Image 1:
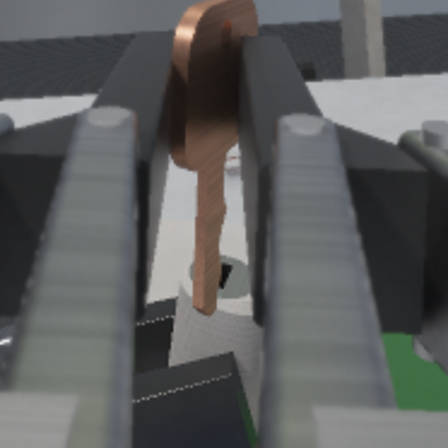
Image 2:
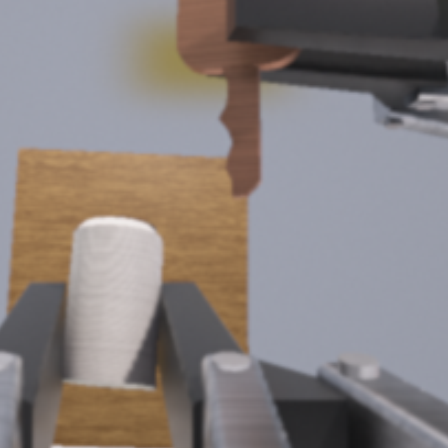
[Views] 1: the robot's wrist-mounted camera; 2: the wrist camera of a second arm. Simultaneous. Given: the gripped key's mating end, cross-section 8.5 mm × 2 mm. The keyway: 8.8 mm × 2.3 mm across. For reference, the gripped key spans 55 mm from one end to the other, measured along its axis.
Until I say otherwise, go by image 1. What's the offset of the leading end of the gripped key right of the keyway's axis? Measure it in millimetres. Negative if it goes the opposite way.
-1.8
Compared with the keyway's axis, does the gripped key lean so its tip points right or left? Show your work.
Tip at (208, 311)
50 mm back along its center line: (219, 26)
If it were straight, that would be at (247, 30)
The difference has a component of 28.6 px left
At about 5.8 px/mm, that's 28.6 / 5.8 = 4.9 mm
Its back end leans asin(4.9 / 50) = 6° that way, so its tip points right
Answer: Right
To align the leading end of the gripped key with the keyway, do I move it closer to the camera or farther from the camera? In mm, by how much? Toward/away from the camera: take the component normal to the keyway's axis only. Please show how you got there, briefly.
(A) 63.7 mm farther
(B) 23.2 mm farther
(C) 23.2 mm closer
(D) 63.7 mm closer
Image 1: tip at (208, 311), keyway at (223, 275)
Image 2: tip at (239, 197), keyway at (119, 228)
Let g be the gap along the axis, d the offset away from image 1's camera, and s the offset to the right in image 1
s ≈ -1.8 mm
In image 1 it looks -5.7 mm out along the axis: 0.85 g + 0.53 d = -5.7
In image 2 it looks 23.2 mm across the axis (right is positive): -1.0 d = 23.2
Solving: g = 7.8 mm, d = -23.2 mm
Answer: B
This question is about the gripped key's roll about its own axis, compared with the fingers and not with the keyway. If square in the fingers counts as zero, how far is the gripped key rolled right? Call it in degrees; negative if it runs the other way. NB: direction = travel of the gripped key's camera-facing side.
-26
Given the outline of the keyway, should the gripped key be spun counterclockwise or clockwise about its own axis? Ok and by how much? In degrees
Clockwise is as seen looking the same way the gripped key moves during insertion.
12° counterclockwise
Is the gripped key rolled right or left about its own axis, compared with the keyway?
Left
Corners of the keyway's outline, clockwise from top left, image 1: (222, 262), (233, 265), (223, 289), (212, 286)
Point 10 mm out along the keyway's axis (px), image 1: (229, 229)
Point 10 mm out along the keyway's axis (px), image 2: (123, 180)
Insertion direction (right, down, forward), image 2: [-0.08, 0.91, -0.41]
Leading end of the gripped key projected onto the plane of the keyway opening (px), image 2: (239, 234)
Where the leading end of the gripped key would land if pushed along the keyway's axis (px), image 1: (202, 353)
